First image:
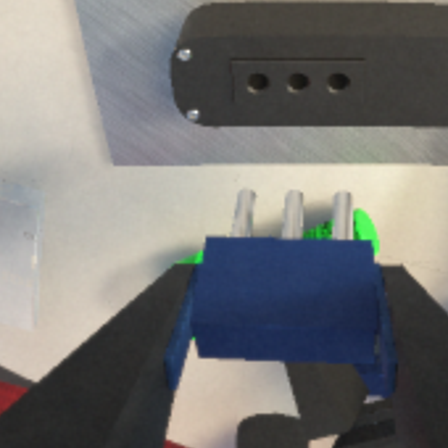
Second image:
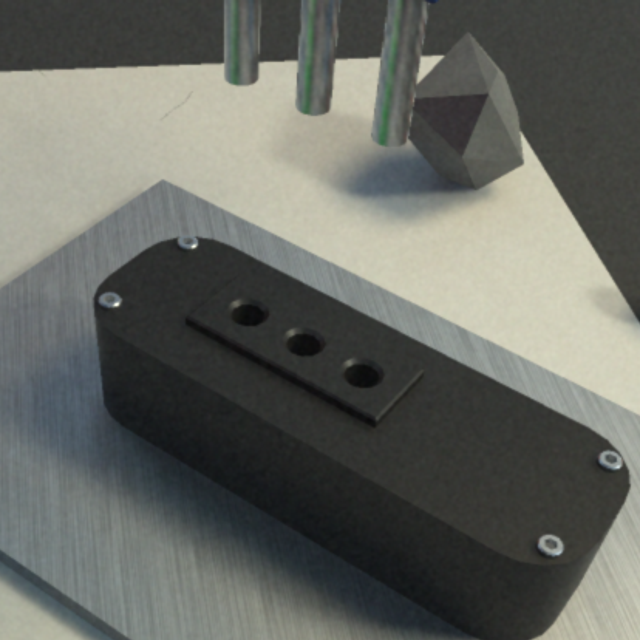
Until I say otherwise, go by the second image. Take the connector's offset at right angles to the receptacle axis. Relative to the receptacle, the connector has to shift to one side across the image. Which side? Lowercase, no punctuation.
right
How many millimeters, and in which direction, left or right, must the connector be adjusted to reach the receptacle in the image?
2.4 mm, right
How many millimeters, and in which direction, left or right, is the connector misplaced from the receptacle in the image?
2.4 mm, left
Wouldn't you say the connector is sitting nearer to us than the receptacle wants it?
Yes
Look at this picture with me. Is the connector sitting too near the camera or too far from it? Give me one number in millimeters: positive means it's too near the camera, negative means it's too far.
+4.2 mm
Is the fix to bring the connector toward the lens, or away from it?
Away from the lens, 4.2 mm.
